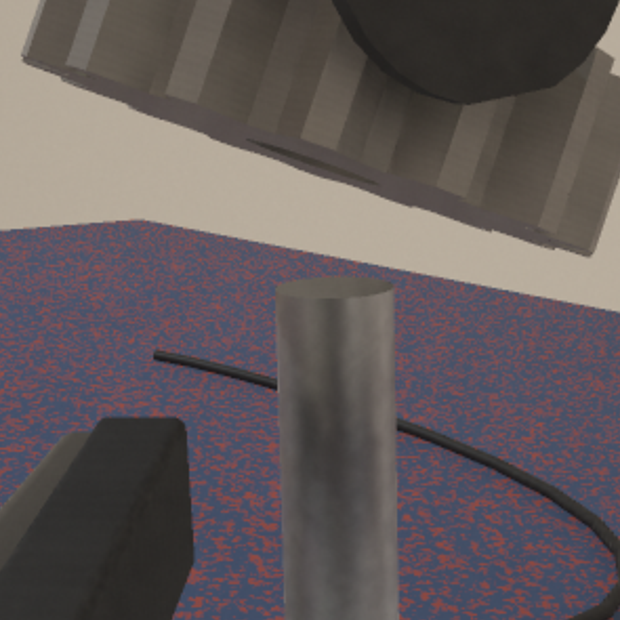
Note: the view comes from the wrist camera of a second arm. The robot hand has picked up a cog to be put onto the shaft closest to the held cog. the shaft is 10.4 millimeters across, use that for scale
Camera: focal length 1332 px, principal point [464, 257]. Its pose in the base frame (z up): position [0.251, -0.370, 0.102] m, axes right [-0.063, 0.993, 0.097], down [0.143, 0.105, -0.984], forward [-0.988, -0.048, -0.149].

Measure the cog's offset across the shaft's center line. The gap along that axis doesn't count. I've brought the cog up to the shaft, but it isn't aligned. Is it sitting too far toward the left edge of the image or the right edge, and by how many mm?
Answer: The left edge, 2 mm

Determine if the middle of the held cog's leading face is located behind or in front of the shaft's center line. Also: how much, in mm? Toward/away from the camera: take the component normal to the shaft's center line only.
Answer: 3 mm behind

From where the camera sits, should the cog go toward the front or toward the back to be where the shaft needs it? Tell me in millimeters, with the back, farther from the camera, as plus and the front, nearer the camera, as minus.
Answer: -3 mm

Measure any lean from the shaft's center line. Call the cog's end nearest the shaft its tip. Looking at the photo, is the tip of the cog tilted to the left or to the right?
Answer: To the left.

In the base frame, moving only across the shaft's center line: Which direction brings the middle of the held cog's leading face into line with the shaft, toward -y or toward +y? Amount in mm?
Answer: 2 mm +y

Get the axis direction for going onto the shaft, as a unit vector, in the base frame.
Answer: [-0.02, 0.10, -0.99]

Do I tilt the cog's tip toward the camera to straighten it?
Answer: No.

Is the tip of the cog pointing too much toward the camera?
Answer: Yes

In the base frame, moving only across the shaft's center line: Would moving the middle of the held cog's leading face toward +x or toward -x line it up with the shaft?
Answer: +x

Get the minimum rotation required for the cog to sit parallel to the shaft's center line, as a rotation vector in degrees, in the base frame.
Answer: [18, 11, 1]
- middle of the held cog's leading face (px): [314, 162]
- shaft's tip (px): [334, 287]
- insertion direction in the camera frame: [0.01, 0.99, 0.16]
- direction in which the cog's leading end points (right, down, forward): [-0.32, 0.95, -0.02]
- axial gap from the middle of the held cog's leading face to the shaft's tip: 11 mm
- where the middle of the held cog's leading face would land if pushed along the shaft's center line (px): [317, 281]
